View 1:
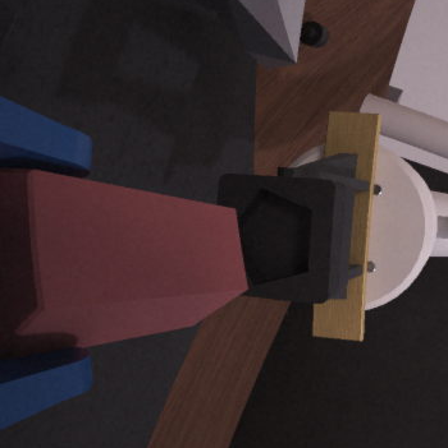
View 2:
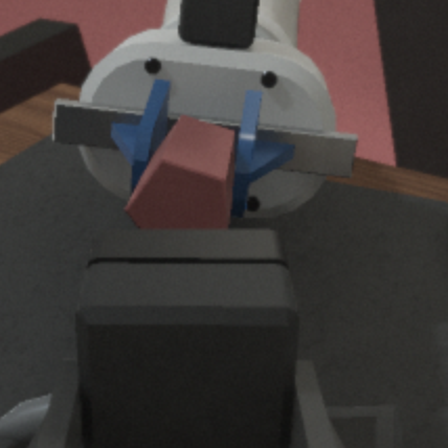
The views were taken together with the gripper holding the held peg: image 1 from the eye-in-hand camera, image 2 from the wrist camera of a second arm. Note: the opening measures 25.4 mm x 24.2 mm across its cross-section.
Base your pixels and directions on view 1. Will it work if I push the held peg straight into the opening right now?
Not yet. Tilt the held peg's back end 6 degrees toward the bottom of the picture and 5 degrees toward the viewer, pivoting on its tip. Roll it 16 degrees clockwise, as seen from its back end. Shift the held peg 1.9 mm toward the top of the picture. Then guide it straight in.
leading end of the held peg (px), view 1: x=198, y=259
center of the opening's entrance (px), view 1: x=270, y=237
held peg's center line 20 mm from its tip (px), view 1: x=128, y=259
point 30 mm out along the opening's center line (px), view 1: x=220, y=245
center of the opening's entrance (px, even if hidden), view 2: x=187, y=315
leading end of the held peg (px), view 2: x=179, y=211
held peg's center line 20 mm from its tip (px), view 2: x=188, y=185
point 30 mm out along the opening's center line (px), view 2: x=187, y=238
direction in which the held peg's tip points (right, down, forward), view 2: [-0.10, 0.36, -0.93]
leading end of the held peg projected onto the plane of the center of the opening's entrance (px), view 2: x=177, y=310
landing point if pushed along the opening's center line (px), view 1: x=273, y=244
